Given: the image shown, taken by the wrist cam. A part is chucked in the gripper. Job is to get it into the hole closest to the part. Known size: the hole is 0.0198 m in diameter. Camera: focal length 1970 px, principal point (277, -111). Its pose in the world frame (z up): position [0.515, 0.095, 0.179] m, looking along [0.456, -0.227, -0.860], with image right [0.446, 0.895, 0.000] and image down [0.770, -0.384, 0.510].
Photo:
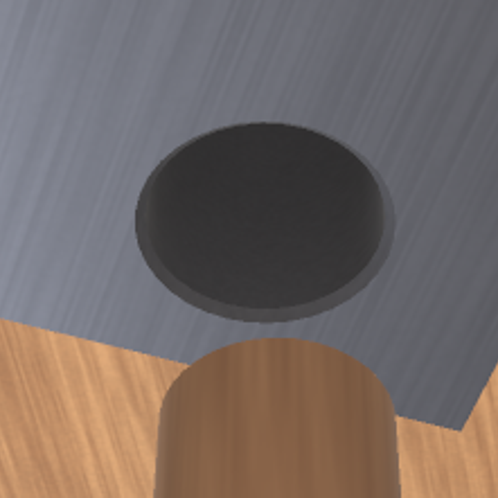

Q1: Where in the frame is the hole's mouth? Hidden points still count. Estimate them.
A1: (265, 225)
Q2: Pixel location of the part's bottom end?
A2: (277, 408)
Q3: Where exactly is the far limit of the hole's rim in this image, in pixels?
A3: (265, 315)
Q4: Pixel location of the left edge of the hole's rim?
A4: (145, 225)
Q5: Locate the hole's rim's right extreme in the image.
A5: (385, 226)
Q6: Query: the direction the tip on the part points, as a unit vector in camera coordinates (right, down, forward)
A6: [0.00, -0.51, 0.86]
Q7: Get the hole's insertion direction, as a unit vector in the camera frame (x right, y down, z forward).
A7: [0.00, -0.51, 0.86]
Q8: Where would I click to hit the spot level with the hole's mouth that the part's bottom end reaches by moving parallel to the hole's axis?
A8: (277, 221)
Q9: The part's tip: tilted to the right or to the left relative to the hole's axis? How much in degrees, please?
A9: 0°
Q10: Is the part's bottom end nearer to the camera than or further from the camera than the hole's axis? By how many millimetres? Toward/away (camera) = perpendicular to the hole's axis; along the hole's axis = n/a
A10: 0 mm
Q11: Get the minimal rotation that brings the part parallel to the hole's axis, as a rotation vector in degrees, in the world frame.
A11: [0, 0, 0]
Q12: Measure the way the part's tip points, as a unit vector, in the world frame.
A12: [0.00, 0.00, -1.00]
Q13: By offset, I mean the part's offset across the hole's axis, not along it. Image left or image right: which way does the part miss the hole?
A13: Image right
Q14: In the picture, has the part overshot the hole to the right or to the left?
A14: It has overshot to the right.
